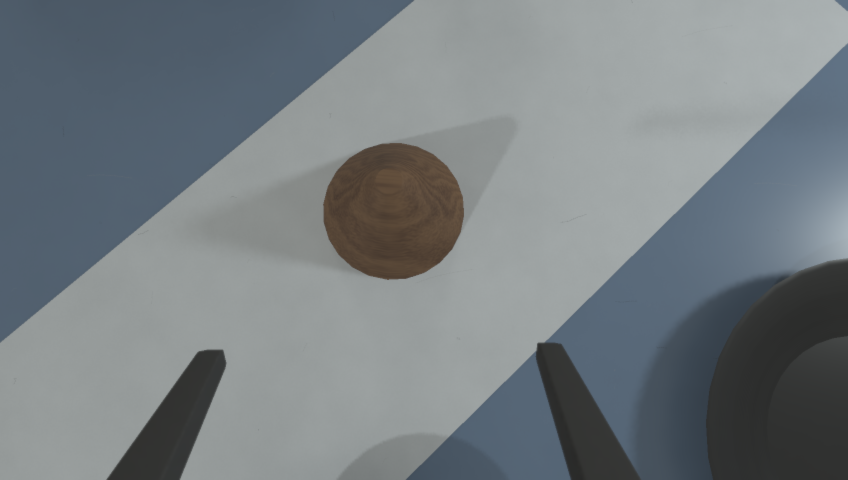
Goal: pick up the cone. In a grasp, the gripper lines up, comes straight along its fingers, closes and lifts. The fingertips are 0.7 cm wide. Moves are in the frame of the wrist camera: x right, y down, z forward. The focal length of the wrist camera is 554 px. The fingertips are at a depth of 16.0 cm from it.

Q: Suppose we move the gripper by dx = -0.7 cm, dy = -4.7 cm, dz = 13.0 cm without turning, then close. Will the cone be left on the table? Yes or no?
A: Yes

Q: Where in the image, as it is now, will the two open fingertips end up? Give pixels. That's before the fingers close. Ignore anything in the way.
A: [300, 215] and [472, 212]

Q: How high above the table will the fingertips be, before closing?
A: 3.0 cm

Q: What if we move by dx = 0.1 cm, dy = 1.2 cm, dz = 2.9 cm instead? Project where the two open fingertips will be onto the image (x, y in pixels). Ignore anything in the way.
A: [258, 373] and [521, 367]

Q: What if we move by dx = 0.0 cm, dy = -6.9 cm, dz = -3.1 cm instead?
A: [177, 86] and [562, 81]
